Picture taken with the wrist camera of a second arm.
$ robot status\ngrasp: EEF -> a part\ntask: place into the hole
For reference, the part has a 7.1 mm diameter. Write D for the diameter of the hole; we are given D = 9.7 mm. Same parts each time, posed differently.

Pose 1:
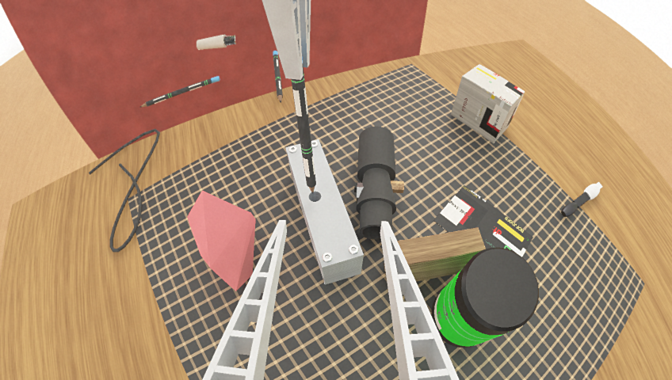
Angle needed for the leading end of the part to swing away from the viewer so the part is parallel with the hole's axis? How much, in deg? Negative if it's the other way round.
3.4
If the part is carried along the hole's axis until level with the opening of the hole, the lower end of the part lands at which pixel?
[313, 195]

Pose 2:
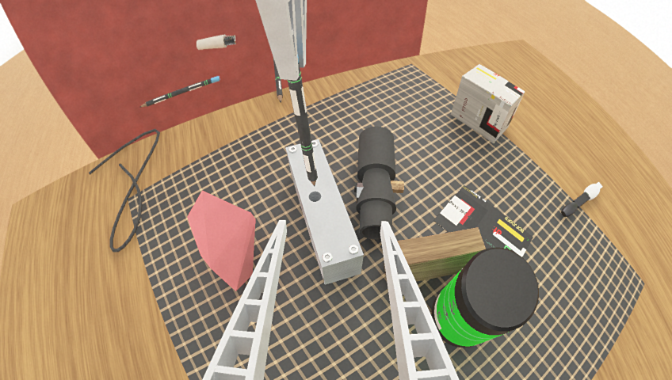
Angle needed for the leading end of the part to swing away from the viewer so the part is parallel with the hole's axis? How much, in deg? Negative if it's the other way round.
-2.8
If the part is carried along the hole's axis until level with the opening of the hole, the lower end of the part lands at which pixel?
[315, 194]

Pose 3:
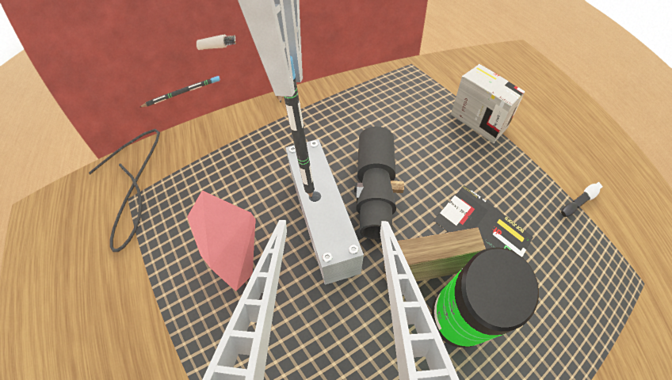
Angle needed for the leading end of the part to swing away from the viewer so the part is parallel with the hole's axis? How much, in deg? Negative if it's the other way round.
-3.5
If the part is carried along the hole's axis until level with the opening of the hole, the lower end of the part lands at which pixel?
[312, 204]

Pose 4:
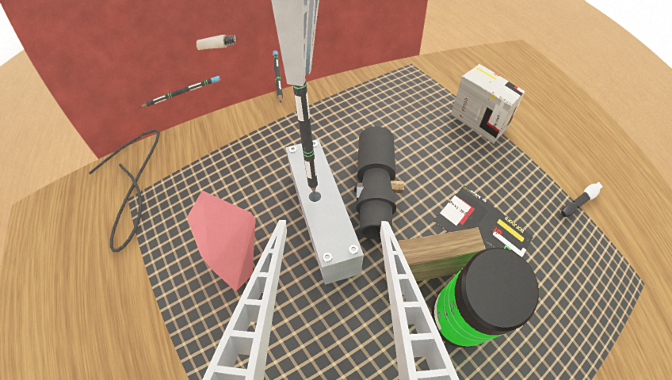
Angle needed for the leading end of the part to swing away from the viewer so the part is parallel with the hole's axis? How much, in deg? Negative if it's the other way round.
0.1
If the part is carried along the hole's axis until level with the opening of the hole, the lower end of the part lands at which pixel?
[314, 196]

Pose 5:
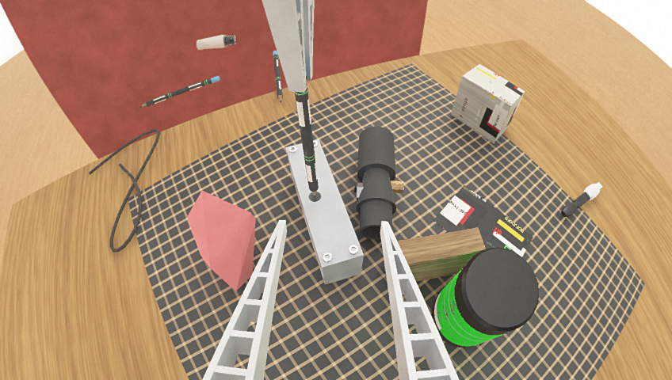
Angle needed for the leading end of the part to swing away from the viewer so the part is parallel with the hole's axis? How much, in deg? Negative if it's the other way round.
0.0
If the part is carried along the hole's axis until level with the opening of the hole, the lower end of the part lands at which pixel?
[314, 196]
